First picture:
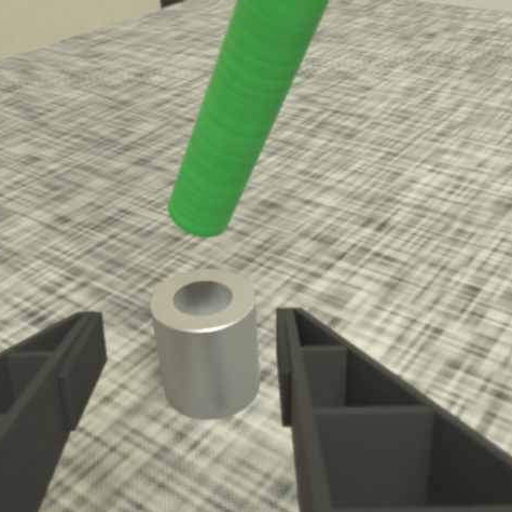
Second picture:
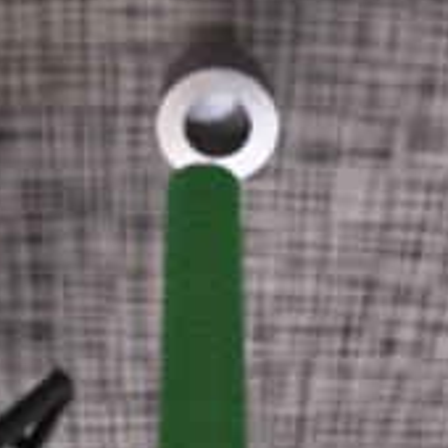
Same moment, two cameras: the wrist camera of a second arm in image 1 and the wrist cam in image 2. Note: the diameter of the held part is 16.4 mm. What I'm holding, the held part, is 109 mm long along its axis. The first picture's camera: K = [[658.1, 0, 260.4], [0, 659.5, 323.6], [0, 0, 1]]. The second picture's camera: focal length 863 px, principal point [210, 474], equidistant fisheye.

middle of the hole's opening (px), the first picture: [202, 297]
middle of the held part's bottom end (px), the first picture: [198, 213]
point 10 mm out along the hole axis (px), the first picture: [199, 268]
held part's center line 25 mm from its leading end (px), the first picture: [228, 138]
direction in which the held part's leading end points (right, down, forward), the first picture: [-0.34, 0.55, 0.76]
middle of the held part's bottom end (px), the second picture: [203, 186]
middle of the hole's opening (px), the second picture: [217, 127]
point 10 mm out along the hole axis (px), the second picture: [218, 138]
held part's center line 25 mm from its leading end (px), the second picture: [203, 275]
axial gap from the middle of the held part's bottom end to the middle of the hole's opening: 30.7 mm
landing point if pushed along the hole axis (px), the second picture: [203, 145]
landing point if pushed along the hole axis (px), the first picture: [208, 309]
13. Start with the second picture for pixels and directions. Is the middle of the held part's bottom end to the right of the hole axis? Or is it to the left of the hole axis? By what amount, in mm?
3.7 mm left
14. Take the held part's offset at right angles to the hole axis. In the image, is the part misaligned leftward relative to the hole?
Yes
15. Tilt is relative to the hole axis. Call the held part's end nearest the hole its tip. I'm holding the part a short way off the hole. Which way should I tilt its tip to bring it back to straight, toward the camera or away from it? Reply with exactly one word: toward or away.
away
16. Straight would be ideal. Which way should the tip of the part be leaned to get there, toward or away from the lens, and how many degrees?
Away from the lens, 27°
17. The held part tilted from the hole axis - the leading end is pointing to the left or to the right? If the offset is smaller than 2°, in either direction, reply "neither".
neither
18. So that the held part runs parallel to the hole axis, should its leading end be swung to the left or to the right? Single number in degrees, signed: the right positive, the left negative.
-1
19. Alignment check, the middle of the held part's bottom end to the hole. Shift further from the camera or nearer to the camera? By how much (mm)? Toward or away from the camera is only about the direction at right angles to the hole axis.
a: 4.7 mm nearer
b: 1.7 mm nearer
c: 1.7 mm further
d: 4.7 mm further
a
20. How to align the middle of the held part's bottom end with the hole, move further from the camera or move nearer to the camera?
nearer
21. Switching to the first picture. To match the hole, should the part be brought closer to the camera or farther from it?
Farther
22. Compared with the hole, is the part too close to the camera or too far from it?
Too close
